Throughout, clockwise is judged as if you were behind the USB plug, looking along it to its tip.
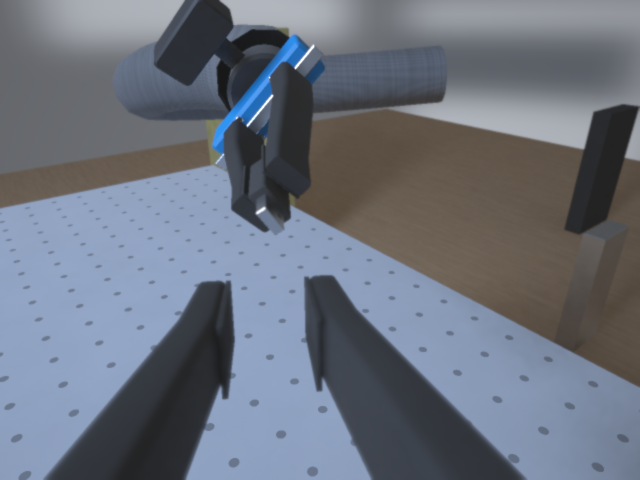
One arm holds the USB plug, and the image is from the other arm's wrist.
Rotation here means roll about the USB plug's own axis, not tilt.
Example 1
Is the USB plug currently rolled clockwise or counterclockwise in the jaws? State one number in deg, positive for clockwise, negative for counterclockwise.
-14
